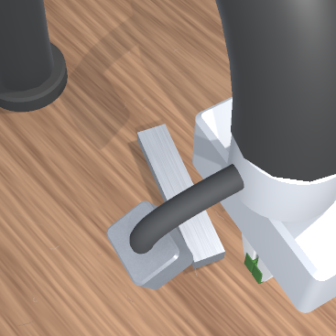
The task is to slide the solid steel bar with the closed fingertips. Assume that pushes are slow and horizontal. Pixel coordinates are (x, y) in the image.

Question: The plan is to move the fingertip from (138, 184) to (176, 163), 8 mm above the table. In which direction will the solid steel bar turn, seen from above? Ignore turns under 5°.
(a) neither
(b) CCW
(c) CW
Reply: c

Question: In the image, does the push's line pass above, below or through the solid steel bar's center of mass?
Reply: Above it

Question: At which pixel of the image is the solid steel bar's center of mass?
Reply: (178, 192)

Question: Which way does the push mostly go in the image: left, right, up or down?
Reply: right
